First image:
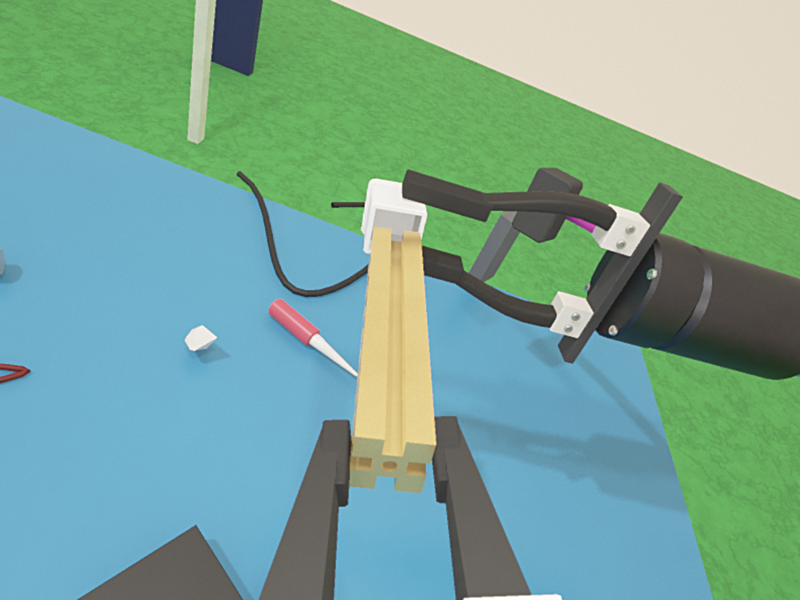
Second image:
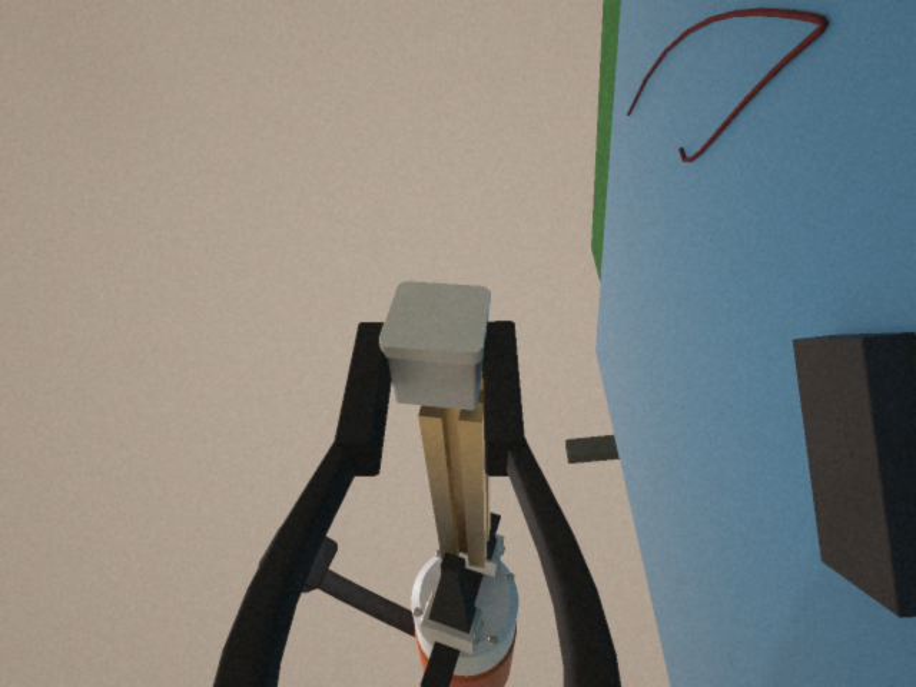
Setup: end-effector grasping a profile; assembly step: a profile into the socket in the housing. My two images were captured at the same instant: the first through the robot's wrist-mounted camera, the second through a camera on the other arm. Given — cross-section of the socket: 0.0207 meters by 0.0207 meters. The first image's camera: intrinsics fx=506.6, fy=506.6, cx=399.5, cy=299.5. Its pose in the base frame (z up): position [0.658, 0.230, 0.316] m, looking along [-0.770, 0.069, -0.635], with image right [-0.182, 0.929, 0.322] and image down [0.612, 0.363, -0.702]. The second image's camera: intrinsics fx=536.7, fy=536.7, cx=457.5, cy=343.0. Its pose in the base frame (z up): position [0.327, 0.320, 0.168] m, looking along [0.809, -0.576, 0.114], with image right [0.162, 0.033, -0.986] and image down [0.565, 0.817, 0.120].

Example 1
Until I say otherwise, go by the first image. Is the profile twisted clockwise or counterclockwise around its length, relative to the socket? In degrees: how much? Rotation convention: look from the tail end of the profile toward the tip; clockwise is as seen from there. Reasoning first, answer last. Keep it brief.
Across its tip, its midline runs from [371, 246] to [416, 252]
Matched to the socket, that would run from [371, 245] to [416, 253]
So it's rolled about 2° counterclockwise
Answer: 2° counterclockwise
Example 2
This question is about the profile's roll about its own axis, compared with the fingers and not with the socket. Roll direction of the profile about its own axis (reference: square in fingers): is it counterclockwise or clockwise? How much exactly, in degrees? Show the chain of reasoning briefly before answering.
Across its tip, its midline runs from [371, 246] to [416, 252]
Square in the fingers, that would run from [371, 249] to [416, 249]
So it's rolled about 9° clockwise
Answer: 9° clockwise
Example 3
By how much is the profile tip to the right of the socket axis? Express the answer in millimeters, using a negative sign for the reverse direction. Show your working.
Tip at [393, 249], socket at [394, 233]
Gap along the axis ≈ 7.6 mm
Pushed straight in, it lands at [393, 241]
Its miss has a component of 1.8 px left
Scale that way ≈ 2.23 px/mm
Offset = 1.8 / 2.23 = 0.8 mm
Answer: -0.8
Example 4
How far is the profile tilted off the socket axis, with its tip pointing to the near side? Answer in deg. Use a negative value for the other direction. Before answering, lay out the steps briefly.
Tip at [393, 249]
50 mm back along its center line: [392, 317]
If it were straight, that would be at [397, 316]
The difference has a component of 1.3 px to the far side
At about 2.27 px/mm, that's 1.3 / 2.27 = 0.6 mm
Its tail end leans asin(0.6 / 50) = 1° that way, so its tip points to the near side
Answer: 1
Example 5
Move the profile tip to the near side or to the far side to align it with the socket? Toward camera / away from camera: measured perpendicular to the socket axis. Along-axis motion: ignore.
near side
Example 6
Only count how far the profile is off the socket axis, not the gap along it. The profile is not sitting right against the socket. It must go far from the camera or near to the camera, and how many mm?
Near to the camera, by 4.2 mm.
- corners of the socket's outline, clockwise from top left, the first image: [375, 208], [422, 215], [412, 256], [368, 249]
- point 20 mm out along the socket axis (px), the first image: [396, 254]
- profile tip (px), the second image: [455, 393]
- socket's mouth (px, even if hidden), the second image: [441, 376]
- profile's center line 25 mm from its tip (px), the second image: [458, 438]
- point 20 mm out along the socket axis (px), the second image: [443, 416]
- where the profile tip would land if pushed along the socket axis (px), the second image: [454, 377]
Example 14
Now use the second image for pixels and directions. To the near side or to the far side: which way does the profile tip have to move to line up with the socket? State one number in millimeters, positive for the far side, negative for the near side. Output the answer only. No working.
1.0
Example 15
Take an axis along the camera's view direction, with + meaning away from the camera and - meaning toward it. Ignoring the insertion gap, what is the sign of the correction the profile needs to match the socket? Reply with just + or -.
+
